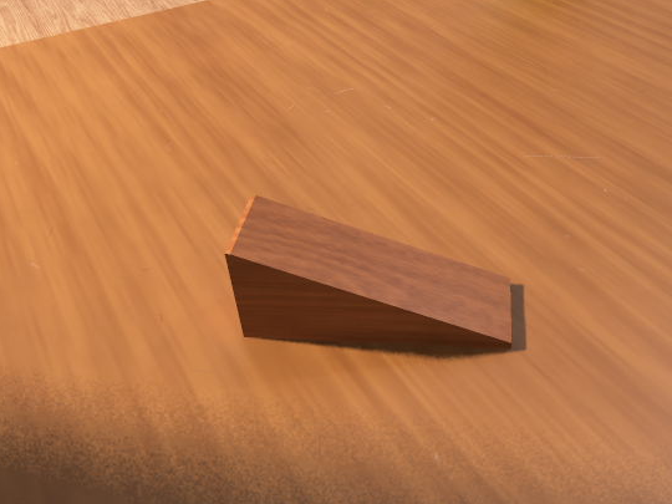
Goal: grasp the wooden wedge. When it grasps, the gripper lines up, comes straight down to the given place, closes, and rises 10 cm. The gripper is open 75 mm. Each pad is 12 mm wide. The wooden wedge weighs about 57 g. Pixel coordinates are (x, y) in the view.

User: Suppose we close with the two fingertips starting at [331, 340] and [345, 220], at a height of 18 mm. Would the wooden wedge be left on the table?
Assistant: No
